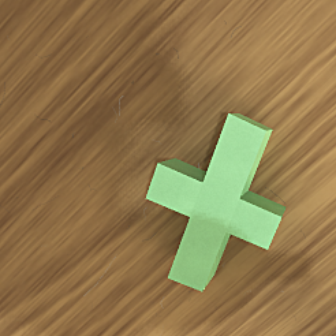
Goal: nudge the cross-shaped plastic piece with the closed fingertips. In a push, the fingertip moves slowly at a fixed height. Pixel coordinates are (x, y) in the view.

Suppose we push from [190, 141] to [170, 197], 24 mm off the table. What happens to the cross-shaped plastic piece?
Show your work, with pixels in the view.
In the view, it goes mostly down.
The center of mass is at [220, 203]. Projected to the push's height, it's at [216, 206].
The push's line passes left of the center of mass.
Pushing down, left of the center of mass, turns it counterclockwise.
Answer: It slides, and turns counterclockwise by about 30° (seen from above).
